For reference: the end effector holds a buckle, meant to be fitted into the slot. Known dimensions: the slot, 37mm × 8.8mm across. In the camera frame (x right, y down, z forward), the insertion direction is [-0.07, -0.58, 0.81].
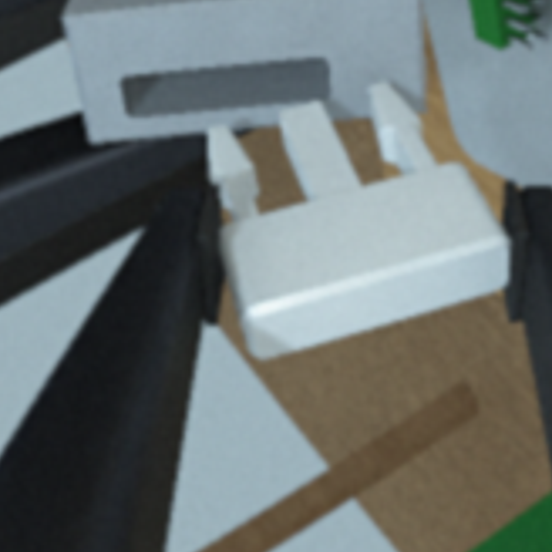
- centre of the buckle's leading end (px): (301, 122)
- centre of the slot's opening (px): (225, 87)
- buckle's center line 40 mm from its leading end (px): (370, 273)
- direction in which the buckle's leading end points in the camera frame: [-0.29, -0.61, 0.74]
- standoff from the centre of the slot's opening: 5.8 mm
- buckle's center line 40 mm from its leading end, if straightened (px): (308, 266)
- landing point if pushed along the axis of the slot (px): (300, 106)
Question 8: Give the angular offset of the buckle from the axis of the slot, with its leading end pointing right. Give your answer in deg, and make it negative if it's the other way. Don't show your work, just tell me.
-13
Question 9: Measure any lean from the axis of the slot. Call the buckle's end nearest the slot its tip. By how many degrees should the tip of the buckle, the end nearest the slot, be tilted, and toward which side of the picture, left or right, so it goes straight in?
13° to the right
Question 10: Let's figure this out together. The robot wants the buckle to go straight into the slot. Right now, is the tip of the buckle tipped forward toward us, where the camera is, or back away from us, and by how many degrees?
Forward toward us, 3 degrees.
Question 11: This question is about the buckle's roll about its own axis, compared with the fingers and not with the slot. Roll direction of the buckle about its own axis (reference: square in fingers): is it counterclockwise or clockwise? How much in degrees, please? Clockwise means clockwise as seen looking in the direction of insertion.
counterclockwise, 6°
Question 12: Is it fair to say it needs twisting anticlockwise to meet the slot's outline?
No
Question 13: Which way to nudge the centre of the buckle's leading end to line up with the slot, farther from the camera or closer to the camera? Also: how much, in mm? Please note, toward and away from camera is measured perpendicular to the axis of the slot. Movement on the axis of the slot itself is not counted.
closer, 3.6 mm
